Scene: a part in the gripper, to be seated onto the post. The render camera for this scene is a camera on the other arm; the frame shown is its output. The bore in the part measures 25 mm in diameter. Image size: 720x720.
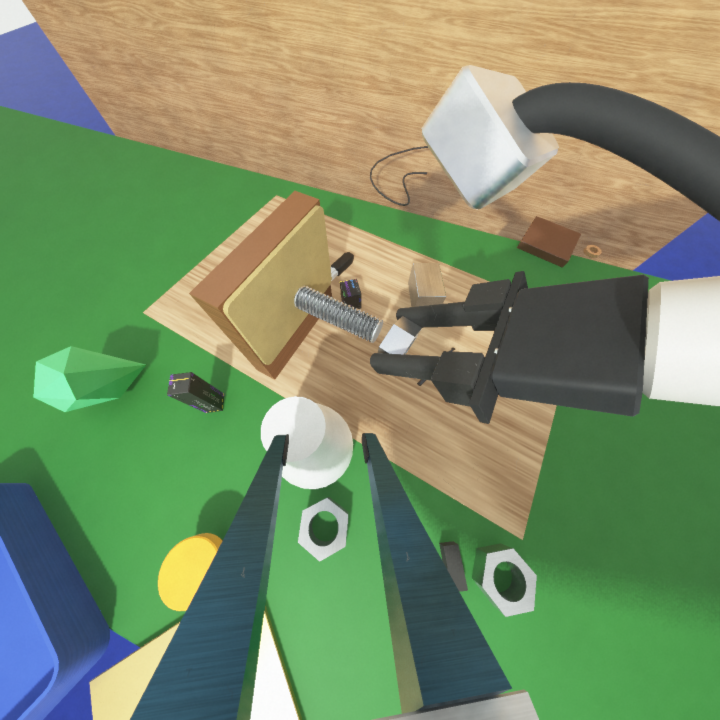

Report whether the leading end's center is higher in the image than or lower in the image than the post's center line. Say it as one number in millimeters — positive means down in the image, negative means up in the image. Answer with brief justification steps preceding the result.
Leading end at (388, 336), post at (378, 331)
Gap along the axis ≈ 11.1 mm
Pushed straight on, it lands at (377, 331)
Its miss has a component of 0.0 px down in the image
Scale that way ≈ 1.11 px/mm
Offset = 0.0 / 1.11 = 0.0 mm
Answer: 0.0
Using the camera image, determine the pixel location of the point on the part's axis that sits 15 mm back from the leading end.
(402, 345)
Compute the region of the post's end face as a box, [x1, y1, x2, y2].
[372, 320, 383, 342]
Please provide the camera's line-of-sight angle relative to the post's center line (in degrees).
80
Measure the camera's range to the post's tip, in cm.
23.9 cm
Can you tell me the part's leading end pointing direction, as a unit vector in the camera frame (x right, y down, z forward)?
[-0.82, -0.55, 0.17]
